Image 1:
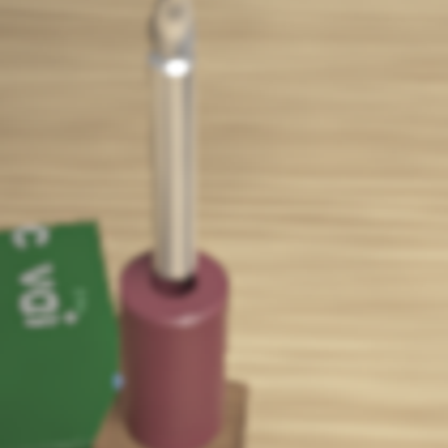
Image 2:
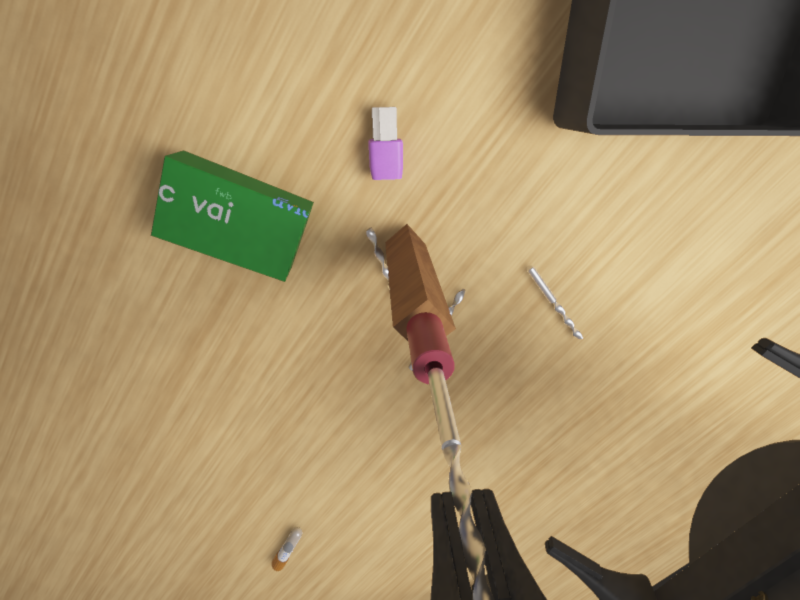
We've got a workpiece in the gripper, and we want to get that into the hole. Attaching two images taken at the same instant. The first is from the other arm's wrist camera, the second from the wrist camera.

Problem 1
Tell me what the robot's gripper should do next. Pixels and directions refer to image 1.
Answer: It's lined up and straight, so guide it straight in.
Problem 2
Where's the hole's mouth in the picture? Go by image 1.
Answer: [173, 281]
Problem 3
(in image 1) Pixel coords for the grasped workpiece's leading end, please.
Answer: [174, 266]
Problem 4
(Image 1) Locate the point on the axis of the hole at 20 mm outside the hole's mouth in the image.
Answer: [174, 149]
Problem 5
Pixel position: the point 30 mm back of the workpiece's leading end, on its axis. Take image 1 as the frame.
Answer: [171, 53]
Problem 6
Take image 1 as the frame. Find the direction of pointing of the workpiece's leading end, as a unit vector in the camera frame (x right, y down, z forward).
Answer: [0.02, 0.71, 0.70]
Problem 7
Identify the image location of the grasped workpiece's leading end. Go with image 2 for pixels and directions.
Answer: [435, 373]
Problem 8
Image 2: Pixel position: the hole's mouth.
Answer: [433, 368]
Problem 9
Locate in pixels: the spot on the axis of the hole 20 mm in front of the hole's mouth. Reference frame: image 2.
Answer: [443, 411]
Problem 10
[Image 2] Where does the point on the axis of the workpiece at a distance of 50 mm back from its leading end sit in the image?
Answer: [468, 524]
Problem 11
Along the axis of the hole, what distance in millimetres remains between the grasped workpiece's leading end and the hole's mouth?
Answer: 2.6 mm
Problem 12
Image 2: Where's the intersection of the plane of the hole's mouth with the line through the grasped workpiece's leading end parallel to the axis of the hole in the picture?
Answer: [434, 368]
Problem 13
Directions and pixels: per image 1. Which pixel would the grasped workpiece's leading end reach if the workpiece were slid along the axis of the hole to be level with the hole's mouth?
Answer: [174, 282]
